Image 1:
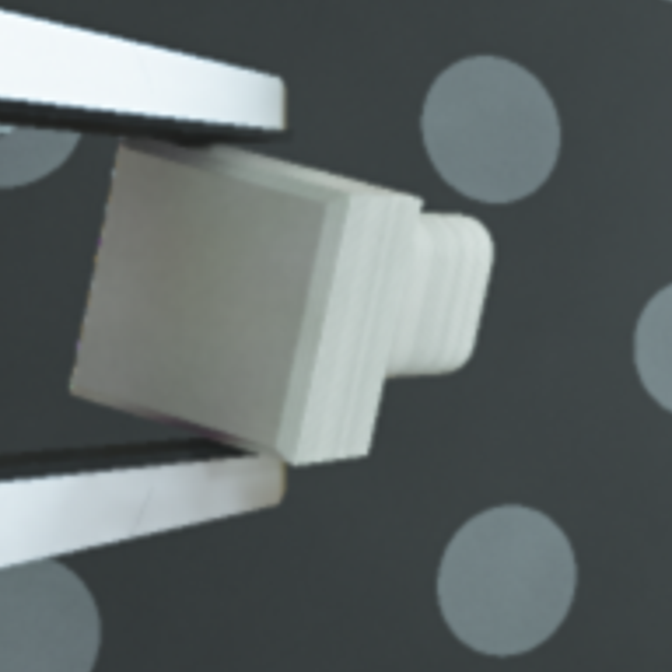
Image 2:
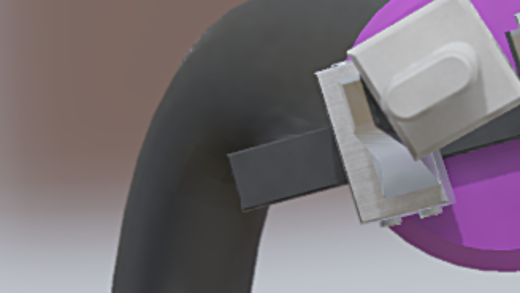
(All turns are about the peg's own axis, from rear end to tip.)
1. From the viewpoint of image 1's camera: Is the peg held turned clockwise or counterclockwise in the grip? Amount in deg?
14° clockwise

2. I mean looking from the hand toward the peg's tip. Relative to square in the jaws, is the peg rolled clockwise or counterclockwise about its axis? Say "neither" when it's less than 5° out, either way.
clockwise

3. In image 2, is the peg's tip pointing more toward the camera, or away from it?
toward

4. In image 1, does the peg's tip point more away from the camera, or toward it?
away
